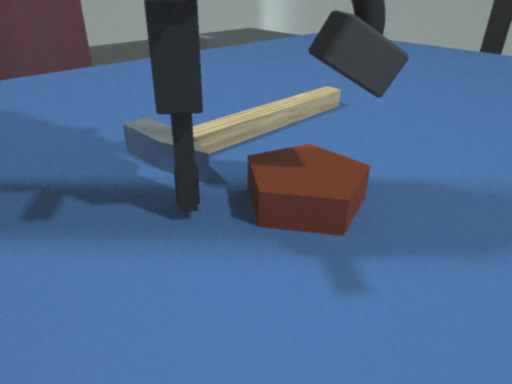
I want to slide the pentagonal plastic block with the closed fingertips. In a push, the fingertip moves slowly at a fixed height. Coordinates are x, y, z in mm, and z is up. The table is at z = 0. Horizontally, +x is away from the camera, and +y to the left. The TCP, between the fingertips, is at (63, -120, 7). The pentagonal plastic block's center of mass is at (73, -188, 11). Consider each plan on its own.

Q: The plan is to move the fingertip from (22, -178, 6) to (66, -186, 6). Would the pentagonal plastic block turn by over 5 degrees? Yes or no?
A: No

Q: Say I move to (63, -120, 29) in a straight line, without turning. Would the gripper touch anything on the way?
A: No

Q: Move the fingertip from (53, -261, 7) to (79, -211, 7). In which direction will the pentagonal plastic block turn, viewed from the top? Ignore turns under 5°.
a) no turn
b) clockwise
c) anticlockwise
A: c
